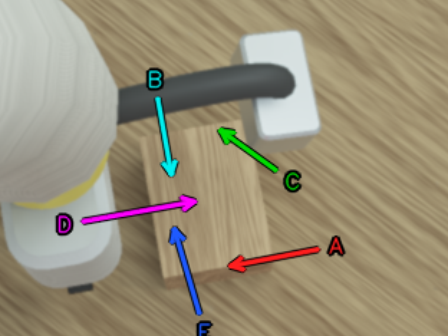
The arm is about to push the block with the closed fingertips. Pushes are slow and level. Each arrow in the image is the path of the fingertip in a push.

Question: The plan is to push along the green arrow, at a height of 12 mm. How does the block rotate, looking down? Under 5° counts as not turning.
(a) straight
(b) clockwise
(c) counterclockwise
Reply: c
